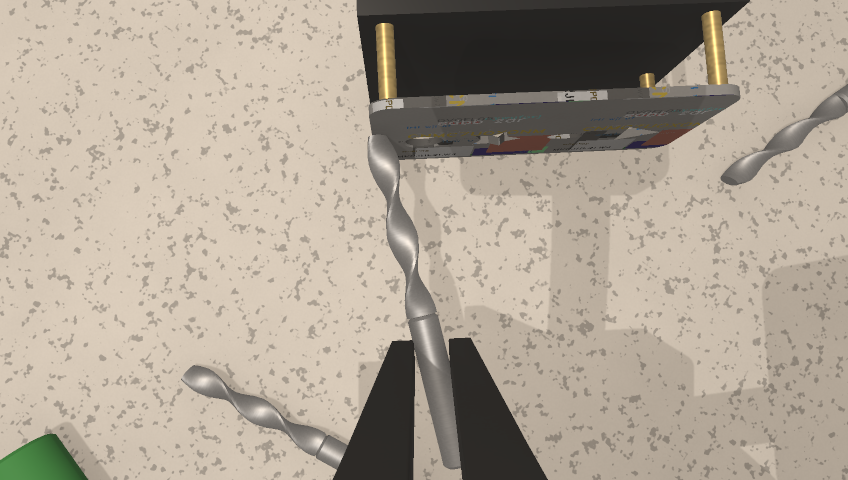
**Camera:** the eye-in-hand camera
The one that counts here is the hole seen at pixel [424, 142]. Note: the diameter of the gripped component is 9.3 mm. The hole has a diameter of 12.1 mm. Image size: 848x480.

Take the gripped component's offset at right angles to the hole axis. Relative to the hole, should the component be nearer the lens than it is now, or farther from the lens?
Farther
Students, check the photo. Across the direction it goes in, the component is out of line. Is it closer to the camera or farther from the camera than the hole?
Closer
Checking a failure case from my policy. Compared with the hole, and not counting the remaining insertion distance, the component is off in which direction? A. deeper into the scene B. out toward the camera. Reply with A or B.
B
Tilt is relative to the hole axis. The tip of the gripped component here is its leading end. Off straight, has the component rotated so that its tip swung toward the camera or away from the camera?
Toward the camera
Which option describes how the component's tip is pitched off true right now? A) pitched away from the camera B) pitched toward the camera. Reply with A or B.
B
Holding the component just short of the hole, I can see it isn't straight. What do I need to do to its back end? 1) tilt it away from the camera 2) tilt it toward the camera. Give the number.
2
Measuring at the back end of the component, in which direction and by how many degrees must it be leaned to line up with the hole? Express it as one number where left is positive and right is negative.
+11°
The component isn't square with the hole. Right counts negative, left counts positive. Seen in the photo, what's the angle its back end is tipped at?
-11°
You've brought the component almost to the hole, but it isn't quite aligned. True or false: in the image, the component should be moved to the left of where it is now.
False
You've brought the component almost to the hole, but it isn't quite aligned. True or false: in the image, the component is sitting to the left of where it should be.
True
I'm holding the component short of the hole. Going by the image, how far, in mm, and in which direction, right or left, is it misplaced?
14.4 mm, left
